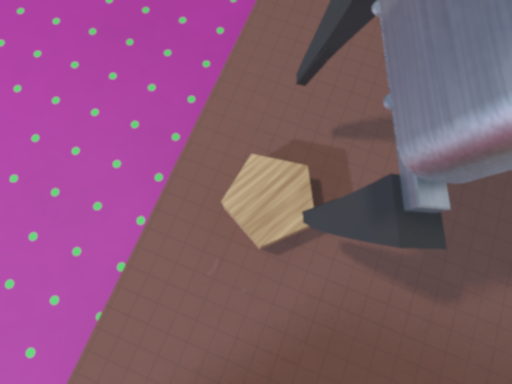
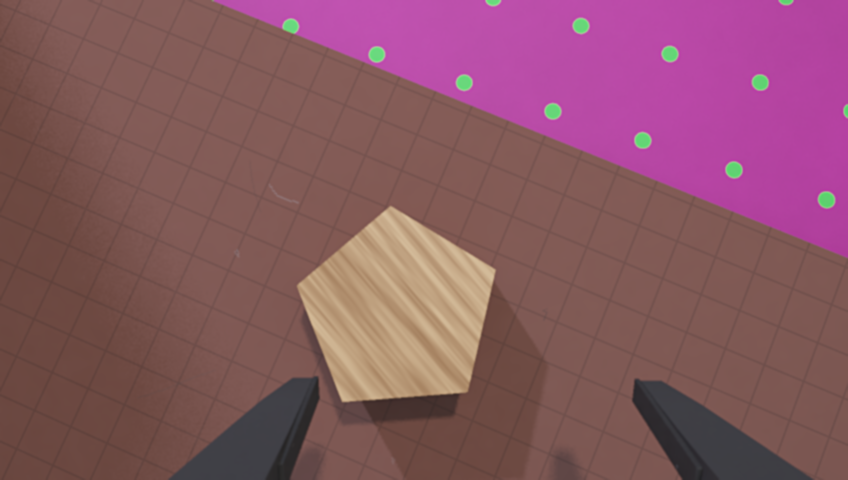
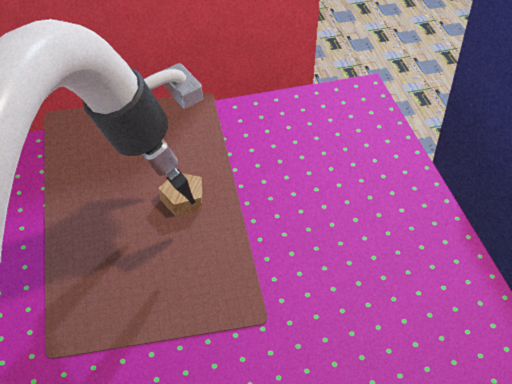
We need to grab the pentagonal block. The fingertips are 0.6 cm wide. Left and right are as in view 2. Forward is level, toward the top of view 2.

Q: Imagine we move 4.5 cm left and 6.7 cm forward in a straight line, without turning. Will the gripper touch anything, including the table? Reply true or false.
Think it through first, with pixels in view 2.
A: Path of the gripper's tip: (475, 388) to (288, 110)
Height above the table: 5.7 cm to 5.7 cm
Nothing is in the way.
Answer: false
